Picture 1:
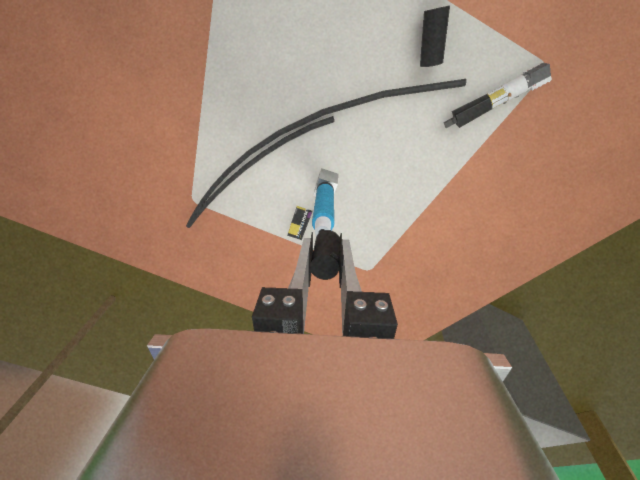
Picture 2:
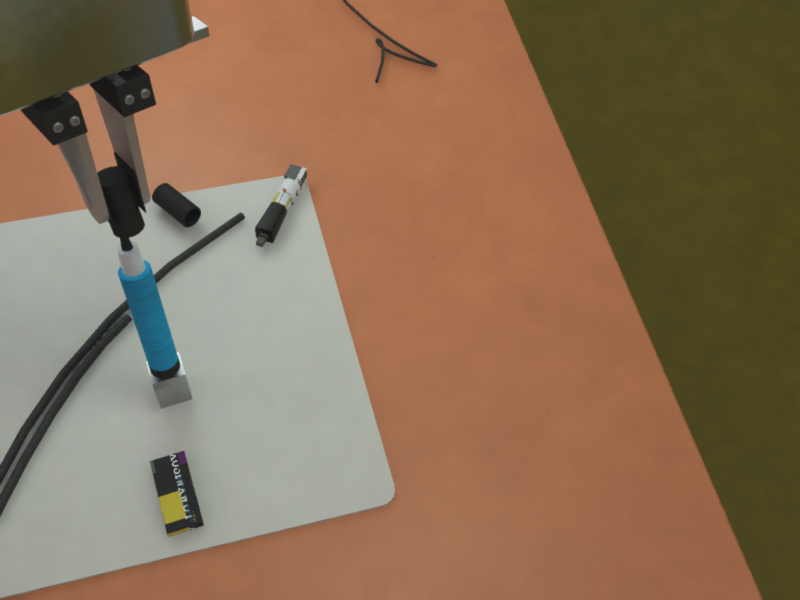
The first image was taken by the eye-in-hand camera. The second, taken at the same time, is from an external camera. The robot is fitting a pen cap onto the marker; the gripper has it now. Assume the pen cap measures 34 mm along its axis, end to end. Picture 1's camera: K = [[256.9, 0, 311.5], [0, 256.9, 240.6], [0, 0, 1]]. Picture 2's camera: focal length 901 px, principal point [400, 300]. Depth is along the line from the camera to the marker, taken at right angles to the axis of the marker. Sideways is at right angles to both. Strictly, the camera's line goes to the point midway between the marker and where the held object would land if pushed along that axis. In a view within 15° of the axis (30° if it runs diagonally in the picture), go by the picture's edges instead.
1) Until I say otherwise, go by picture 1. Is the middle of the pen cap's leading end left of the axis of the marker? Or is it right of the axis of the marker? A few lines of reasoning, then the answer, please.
Leading end at [327, 240], marker at [322, 239]
Gap along the axis ≈ 1.2 mm
Pushed straight on, it lands at [327, 239]
Its miss has a component of 5.7 px right
Scale that way ≈ 1.43 px/mm
Offset = 5.7 / 1.43 = 4.0 mm
Answer: right
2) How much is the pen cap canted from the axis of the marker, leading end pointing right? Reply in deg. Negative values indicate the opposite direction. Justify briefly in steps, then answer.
Leading end at [327, 240]
30 mm back along its center line: [325, 264]
If it were straight, that would be at [327, 265]
The difference has a component of 2.2 px left
At about 1.68 px/mm, that's 2.2 / 1.68 = 1.3 mm
Its tail end leans asin(1.3 / 30) = 2° that way, so its leading end points right
Answer: +2
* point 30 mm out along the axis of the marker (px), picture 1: [320, 264]
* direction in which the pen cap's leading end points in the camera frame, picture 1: [0.11, -0.47, 0.88]
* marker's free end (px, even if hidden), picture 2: [122, 233]
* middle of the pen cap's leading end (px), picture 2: [129, 228]
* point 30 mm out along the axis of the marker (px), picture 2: [108, 187]
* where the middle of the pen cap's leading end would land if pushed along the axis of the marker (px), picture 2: [129, 230]
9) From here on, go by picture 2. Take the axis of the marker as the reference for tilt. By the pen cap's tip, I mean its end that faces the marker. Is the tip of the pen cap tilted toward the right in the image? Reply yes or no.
yes
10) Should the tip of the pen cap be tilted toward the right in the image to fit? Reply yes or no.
no
